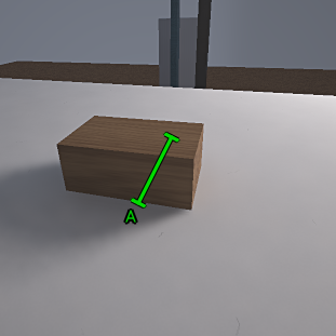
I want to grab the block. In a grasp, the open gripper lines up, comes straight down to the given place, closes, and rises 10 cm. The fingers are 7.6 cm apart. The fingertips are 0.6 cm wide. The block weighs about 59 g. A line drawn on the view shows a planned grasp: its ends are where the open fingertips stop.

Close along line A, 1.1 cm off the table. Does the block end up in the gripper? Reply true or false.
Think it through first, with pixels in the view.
Open fingertips: [138, 203] and [171, 137]
Way in: clear.
The fingers overlap it by 1.9 cm from their tips.
Width at the pads: 4.4 cm
Once gripped, the pads press on it head-on.
Weight: about 59 g
Center of mass: [136, 156], 1.3 cm horizontally from the middle of where it's gripped
The pads can hold that.
Answer: true
